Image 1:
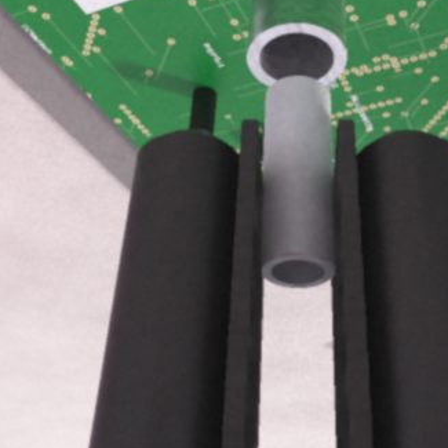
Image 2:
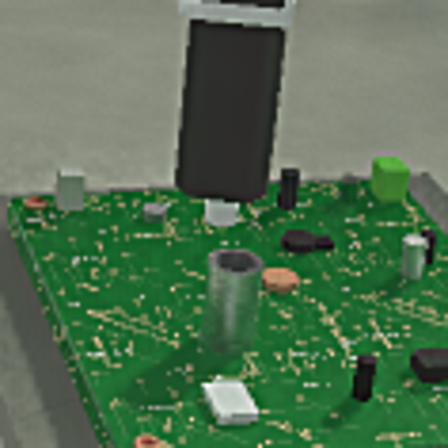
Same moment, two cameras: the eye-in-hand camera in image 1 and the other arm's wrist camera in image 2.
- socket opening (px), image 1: (296, 59)
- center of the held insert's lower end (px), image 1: (297, 97)
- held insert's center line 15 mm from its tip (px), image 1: (297, 238)
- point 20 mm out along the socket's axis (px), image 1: (296, 225)
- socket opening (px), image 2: (235, 261)
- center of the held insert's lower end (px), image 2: (220, 218)
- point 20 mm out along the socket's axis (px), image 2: (246, 164)
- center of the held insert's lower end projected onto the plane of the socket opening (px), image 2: (216, 258)
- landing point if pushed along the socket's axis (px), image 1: (298, 34)

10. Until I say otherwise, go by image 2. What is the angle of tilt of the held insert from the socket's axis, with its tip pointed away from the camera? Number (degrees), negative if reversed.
0.0

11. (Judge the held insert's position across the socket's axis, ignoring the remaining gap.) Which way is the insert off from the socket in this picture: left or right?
left

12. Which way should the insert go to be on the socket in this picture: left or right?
right

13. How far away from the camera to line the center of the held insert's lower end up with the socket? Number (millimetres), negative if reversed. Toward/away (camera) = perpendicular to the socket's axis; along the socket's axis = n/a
-0.2
